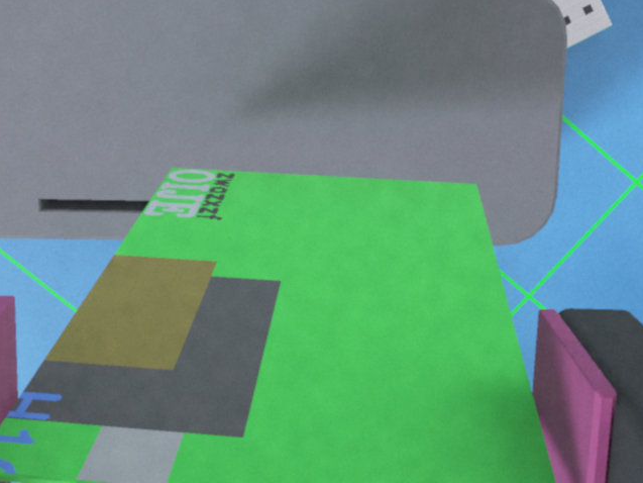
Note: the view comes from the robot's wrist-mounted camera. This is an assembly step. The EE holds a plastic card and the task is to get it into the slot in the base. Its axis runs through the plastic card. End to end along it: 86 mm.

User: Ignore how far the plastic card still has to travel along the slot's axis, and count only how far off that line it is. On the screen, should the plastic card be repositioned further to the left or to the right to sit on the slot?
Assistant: It should be repositioned further to the left.
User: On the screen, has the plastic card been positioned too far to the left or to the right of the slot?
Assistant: It has been positioned too far to the right.
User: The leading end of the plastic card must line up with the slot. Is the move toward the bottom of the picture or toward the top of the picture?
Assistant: Down
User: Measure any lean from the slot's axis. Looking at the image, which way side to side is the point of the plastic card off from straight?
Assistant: Right
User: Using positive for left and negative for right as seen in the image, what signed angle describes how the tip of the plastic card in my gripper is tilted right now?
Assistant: -6°
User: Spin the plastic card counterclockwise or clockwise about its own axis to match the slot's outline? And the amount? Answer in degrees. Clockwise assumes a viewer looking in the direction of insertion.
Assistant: Counterclockwise, 1°
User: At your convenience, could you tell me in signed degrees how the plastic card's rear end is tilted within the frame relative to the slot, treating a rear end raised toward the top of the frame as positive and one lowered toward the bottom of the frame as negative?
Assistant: -6°
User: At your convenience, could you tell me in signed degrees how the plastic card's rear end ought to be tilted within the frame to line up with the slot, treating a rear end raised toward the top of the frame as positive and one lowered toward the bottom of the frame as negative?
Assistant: +6°
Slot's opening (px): [183, 206]
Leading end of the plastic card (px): [321, 177]
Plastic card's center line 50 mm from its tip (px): [295, 311]
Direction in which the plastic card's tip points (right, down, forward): [0.11, -0.28, 0.95]
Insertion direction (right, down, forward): [0.01, -0.17, 0.99]
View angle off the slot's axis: 16°
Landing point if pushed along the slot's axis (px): [319, 163]
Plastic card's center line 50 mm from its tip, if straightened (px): [337, 270]
